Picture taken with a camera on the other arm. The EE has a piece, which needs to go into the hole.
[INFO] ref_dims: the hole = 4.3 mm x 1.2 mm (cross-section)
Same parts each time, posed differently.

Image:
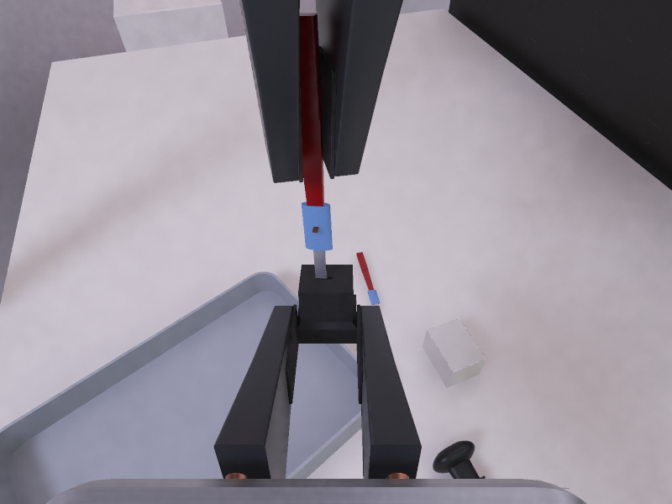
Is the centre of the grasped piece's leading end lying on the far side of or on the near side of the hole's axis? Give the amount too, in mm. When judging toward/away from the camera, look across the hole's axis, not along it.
0 mm
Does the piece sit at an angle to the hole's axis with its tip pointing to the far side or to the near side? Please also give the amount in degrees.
0°
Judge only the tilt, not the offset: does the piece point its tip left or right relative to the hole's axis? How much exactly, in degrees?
Right, 2°
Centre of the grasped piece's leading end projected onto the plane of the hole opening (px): [321, 278]

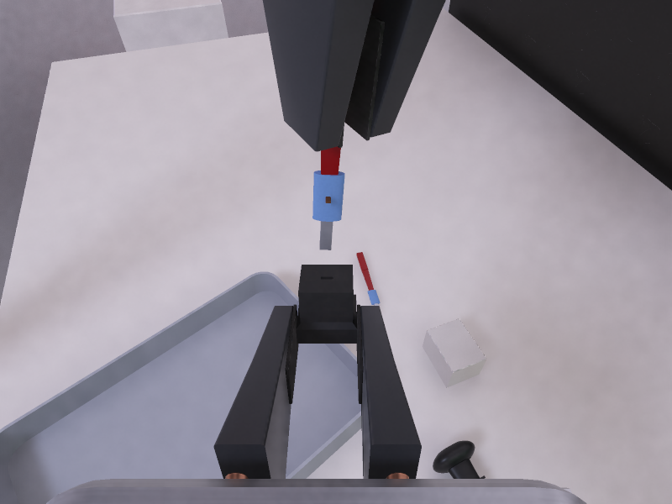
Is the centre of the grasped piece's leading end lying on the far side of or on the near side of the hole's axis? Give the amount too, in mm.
Far side, 1 mm
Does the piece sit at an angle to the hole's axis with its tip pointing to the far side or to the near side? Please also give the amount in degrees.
Far side, 4°
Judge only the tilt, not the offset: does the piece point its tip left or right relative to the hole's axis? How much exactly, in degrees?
Left, 4°
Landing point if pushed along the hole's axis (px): [326, 275]

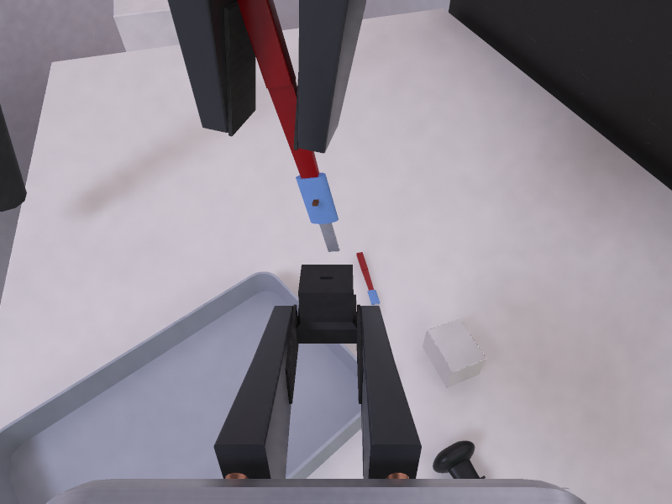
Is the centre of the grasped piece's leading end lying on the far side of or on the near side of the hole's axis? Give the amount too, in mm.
Near side, 1 mm
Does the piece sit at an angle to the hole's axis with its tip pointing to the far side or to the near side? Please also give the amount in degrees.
Far side, 4°
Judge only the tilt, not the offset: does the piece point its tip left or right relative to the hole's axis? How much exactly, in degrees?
Right, 13°
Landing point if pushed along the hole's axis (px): [334, 279]

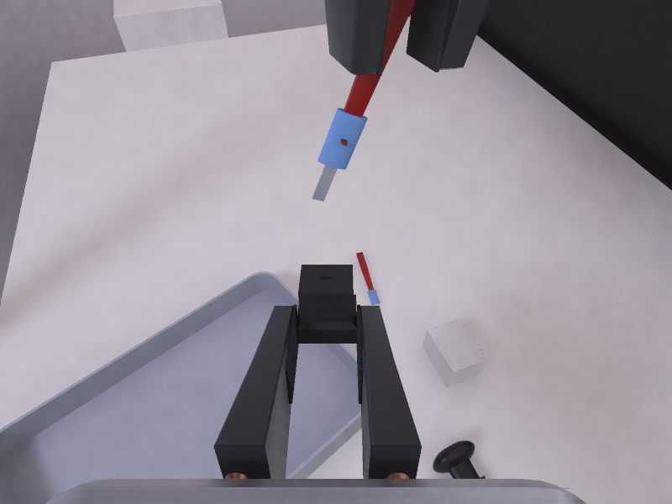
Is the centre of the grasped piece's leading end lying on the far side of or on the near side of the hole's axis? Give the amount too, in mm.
Far side, 2 mm
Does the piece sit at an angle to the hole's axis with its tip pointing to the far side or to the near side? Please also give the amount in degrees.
Far side, 2°
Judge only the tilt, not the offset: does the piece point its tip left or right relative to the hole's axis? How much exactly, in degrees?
Left, 21°
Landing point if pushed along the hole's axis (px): [320, 273]

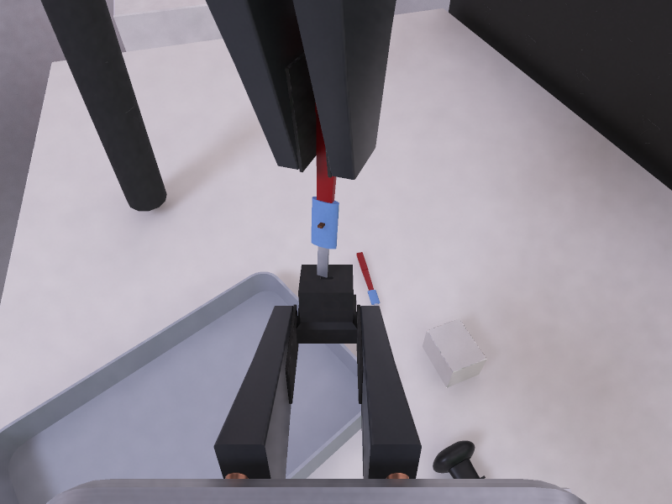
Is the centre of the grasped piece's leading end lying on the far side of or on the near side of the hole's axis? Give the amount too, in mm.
0 mm
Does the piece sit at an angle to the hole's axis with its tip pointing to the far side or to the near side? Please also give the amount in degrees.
Near side, 2°
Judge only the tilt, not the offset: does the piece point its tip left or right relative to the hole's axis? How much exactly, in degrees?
Left, 3°
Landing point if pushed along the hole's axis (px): [322, 277]

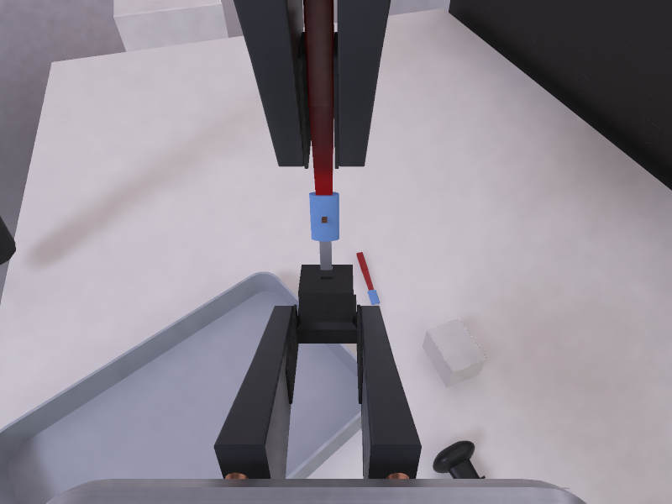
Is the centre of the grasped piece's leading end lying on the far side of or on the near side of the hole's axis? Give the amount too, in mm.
0 mm
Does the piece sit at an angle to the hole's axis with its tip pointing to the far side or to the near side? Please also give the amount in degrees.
0°
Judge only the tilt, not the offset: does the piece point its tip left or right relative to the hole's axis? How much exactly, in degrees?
0°
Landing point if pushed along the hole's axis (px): [326, 277]

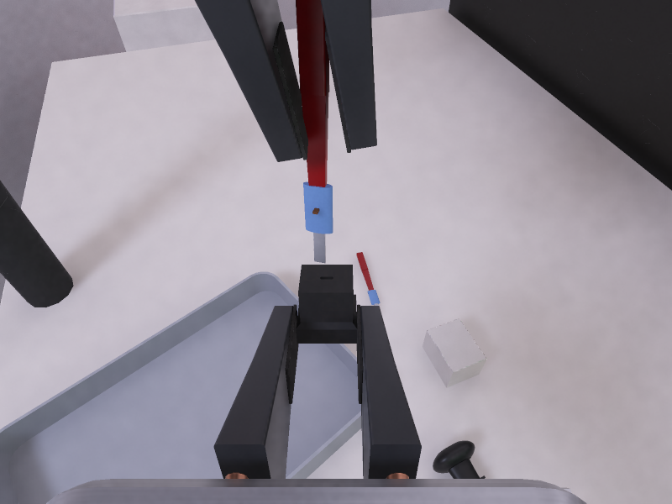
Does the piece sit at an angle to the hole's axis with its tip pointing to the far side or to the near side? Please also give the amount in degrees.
Far side, 1°
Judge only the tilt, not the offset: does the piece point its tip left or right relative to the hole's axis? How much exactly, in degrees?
0°
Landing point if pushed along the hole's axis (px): [320, 278]

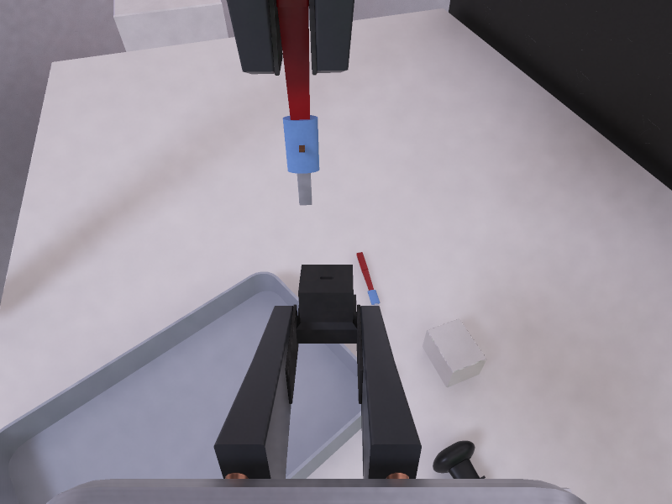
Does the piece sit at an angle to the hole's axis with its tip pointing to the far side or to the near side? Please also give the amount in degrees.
Far side, 10°
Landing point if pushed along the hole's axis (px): [309, 278]
